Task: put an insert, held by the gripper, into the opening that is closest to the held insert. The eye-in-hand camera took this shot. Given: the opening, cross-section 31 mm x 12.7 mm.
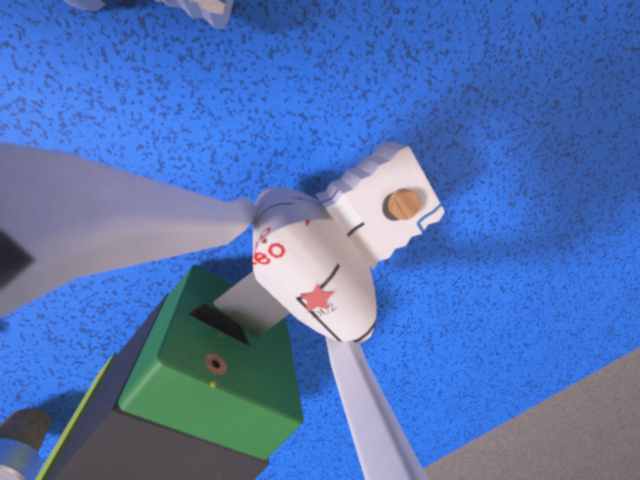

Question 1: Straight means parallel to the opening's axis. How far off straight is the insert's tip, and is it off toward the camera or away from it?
3°, toward the camera

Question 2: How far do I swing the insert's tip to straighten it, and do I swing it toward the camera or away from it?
3°, away from the camera

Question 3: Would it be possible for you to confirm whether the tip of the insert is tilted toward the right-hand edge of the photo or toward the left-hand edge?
It is tilted toward the left-hand edge.

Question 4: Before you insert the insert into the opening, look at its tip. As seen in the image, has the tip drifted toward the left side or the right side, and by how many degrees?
The left side, 11 degrees

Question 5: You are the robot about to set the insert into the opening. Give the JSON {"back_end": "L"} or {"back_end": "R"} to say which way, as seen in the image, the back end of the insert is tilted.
{"back_end": "R"}

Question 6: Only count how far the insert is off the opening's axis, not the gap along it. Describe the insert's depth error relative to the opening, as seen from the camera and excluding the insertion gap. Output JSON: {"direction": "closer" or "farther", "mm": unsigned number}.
{"direction": "closer", "mm": 6}
